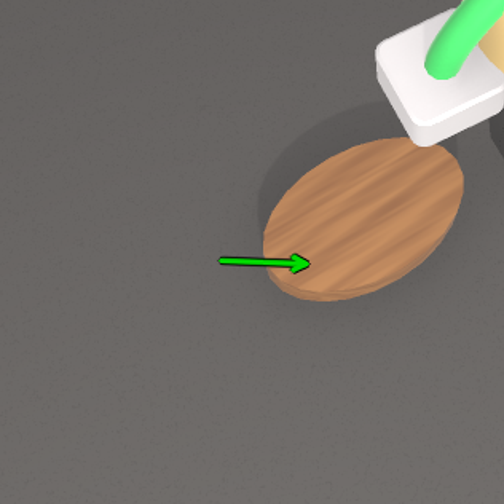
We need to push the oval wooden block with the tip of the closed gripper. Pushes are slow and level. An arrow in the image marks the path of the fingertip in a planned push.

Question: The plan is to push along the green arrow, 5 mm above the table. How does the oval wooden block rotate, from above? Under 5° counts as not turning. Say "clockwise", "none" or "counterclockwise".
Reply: counterclockwise
